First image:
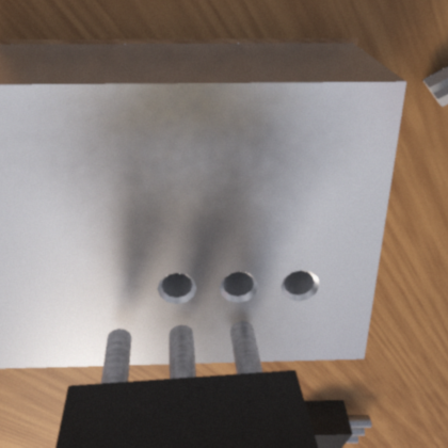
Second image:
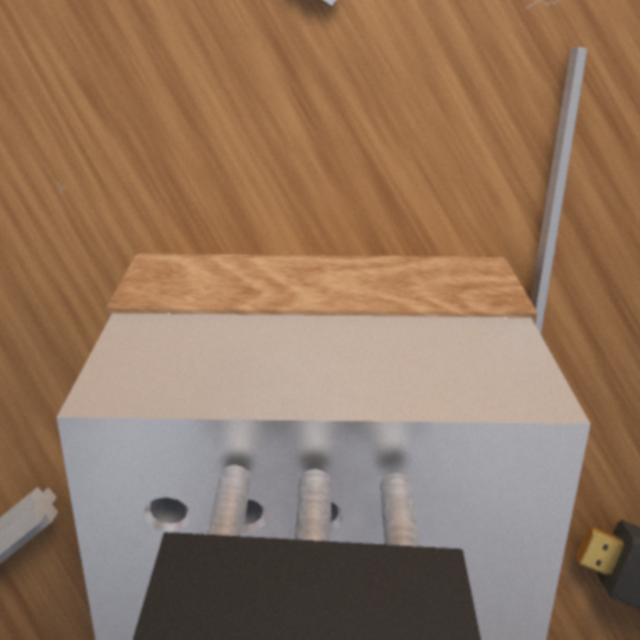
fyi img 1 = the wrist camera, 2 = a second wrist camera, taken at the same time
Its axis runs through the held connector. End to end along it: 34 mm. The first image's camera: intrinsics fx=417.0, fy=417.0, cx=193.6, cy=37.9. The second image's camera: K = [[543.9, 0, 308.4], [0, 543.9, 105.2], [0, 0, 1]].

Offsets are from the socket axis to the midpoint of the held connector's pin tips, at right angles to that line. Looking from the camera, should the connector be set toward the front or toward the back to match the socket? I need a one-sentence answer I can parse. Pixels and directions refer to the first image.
It should be set toward the front.

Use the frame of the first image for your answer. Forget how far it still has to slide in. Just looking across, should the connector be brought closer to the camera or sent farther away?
closer

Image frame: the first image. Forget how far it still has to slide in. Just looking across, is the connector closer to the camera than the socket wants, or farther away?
farther away

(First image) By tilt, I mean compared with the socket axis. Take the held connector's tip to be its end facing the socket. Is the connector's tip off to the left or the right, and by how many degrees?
The left, 2.3°

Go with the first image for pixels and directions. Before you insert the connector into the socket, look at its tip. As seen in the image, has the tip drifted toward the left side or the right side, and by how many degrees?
The left side, 2.3 degrees

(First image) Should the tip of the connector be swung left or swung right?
It should be swung right.

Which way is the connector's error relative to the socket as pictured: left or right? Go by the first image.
Left

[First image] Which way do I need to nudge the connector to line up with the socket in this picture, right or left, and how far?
Right, 11.9 mm
